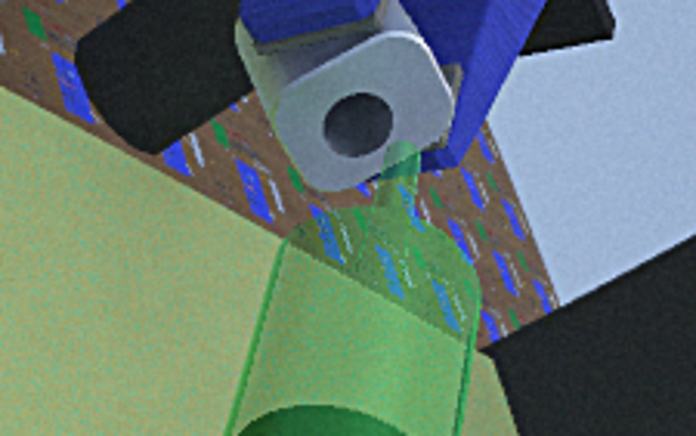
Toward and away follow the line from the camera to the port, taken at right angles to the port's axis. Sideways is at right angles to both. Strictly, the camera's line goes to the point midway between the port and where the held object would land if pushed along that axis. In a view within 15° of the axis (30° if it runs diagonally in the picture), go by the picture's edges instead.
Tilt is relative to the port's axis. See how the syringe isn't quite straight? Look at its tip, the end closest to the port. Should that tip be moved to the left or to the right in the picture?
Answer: Left

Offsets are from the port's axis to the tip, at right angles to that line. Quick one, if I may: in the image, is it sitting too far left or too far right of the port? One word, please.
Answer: right

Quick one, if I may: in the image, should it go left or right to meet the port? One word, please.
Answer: left
